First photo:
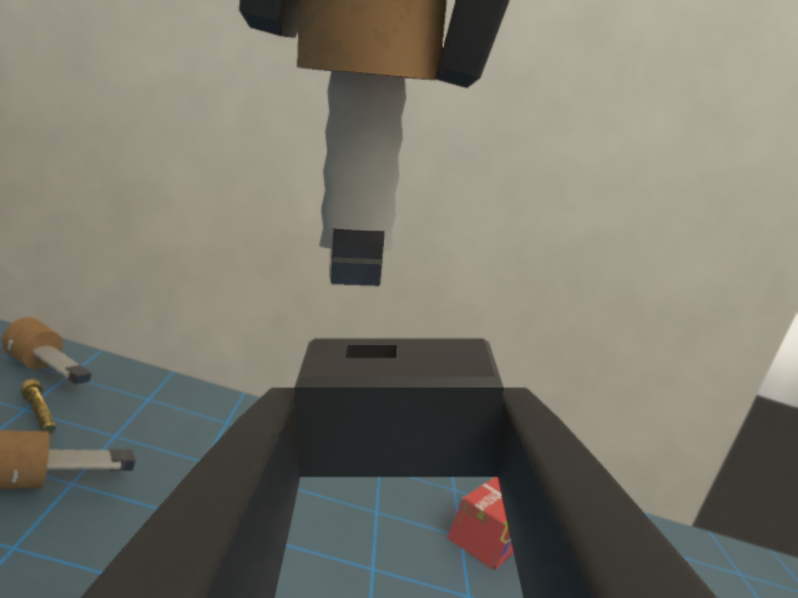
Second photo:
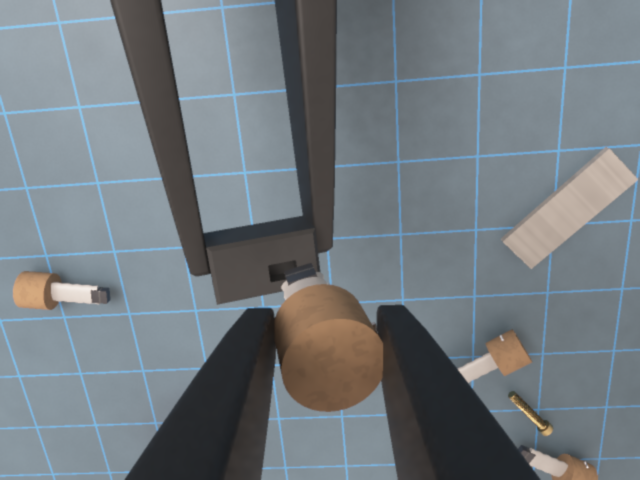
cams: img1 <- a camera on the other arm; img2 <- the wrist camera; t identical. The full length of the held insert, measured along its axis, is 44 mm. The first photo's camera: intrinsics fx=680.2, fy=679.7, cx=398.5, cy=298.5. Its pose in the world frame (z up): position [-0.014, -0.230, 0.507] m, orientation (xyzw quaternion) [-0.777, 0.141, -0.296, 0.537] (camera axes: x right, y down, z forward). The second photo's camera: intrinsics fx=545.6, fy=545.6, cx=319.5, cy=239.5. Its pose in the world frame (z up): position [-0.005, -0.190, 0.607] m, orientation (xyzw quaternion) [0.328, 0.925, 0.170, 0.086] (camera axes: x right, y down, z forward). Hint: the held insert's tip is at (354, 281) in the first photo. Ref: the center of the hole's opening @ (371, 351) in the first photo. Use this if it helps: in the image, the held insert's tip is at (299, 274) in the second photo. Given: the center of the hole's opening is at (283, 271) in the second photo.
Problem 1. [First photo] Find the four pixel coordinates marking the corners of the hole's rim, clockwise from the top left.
(347, 344), (396, 344), (396, 357), (345, 357)

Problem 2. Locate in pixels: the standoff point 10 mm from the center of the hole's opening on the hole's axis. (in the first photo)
(370, 290)

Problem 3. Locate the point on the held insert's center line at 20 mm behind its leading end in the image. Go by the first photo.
(363, 141)

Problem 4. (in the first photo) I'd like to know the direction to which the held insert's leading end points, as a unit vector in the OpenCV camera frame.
[-0.09, 0.95, 0.30]

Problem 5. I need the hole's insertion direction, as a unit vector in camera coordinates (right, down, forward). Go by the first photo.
[0.00, 0.94, 0.33]

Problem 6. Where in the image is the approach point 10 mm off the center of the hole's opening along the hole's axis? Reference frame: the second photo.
(290, 283)

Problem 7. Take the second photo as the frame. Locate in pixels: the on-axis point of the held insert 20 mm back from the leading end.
(312, 308)

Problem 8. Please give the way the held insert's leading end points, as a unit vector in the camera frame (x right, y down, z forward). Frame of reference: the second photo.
[-0.17, -0.31, 0.93]

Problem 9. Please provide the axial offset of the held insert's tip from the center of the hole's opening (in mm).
12.4 mm

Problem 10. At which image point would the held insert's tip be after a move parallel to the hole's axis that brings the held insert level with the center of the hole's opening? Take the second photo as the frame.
(289, 259)

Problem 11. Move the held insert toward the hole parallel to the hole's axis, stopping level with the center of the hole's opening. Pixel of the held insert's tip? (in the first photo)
(356, 359)

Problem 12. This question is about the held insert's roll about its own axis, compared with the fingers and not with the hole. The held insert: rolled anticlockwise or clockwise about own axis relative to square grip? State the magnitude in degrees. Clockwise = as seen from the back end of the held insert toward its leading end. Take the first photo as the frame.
Anticlockwise, 13°

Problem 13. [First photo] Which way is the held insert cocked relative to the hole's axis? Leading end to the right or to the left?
Left

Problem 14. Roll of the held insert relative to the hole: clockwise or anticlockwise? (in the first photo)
Anticlockwise

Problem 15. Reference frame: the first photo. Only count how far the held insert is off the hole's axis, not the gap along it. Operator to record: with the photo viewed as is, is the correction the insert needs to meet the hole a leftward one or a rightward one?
Rightward

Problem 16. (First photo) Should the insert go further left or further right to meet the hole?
right

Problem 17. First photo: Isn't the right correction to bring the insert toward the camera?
No

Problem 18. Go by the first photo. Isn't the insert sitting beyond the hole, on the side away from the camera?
No
